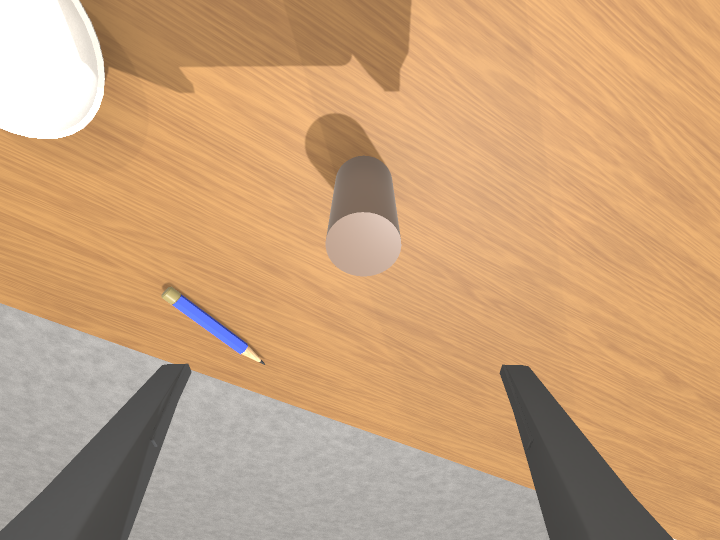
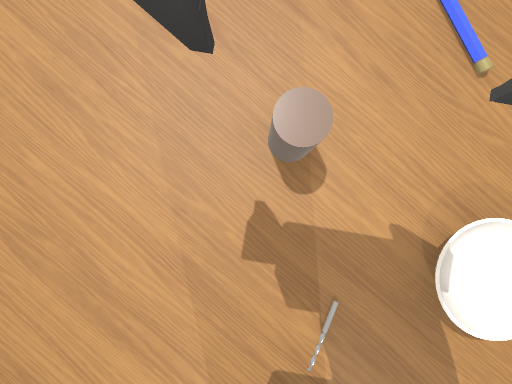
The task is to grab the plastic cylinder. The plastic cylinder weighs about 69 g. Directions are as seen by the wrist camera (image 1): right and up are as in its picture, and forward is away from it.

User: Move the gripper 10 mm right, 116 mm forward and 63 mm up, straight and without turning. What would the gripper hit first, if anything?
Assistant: Nothing

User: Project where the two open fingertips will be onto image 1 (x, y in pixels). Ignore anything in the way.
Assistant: (290, 216) and (447, 216)

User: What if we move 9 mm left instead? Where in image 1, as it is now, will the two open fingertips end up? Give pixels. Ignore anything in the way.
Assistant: (162, 367) and (472, 368)

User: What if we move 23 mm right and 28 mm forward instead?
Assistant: (282, 348) and (534, 349)
